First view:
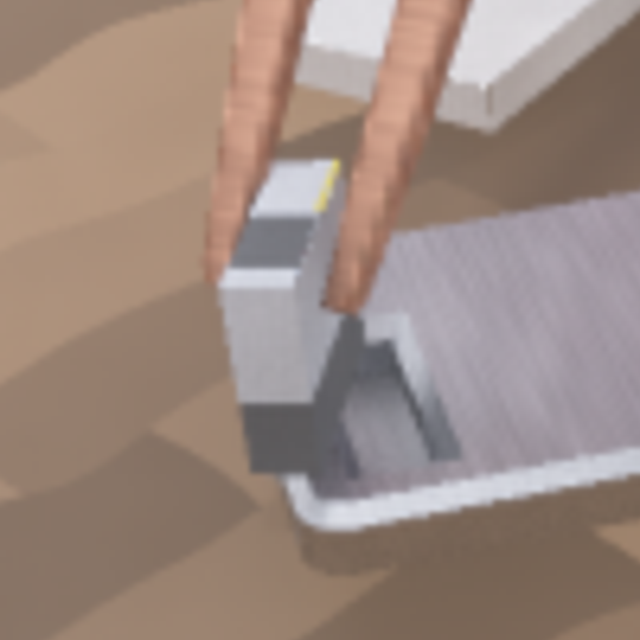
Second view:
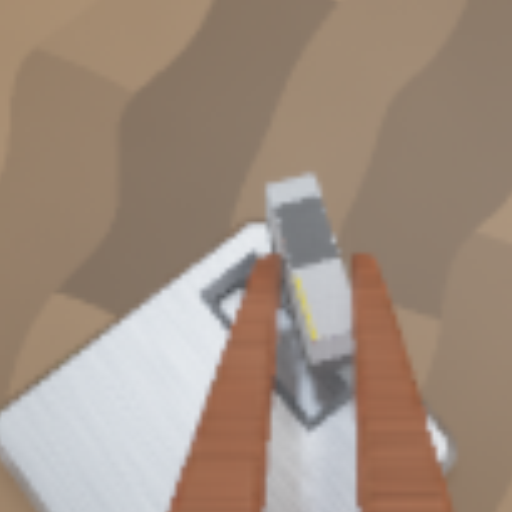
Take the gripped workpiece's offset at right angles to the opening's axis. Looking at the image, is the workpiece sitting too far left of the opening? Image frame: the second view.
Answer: No
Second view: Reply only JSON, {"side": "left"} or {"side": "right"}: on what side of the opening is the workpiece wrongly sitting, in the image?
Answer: {"side": "right"}
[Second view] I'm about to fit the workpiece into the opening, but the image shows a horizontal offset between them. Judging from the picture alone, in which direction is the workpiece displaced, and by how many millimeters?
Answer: Right, 5.2 mm.
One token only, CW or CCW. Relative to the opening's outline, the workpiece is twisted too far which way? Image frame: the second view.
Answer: CW
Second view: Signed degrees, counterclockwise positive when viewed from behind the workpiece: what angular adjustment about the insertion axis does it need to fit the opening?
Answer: +22.3
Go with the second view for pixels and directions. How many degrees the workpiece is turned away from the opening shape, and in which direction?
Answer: 22.3° clockwise
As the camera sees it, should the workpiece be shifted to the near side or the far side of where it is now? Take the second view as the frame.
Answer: the near side
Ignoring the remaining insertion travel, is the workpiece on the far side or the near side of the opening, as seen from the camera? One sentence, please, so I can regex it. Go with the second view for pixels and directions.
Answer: It is on the far side.
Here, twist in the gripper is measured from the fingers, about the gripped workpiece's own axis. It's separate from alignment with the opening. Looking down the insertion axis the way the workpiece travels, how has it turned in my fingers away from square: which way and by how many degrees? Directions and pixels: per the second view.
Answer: Counterclockwise, 16.5 degrees
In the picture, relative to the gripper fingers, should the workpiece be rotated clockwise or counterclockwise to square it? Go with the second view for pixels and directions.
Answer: It should be rotated clockwise.
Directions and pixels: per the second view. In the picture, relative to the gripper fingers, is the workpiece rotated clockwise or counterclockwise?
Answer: It's rotated counterclockwise.
